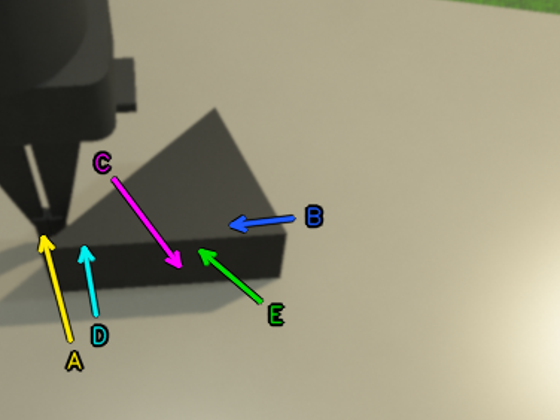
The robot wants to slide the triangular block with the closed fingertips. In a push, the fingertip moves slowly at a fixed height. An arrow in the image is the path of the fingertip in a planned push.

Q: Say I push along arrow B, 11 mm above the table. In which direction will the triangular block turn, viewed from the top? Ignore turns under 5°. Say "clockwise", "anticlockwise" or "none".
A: none

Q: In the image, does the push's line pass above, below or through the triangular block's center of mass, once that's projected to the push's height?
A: Through it

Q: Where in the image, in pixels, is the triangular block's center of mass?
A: (183, 218)

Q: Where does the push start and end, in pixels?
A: From (292, 218) to (232, 225)
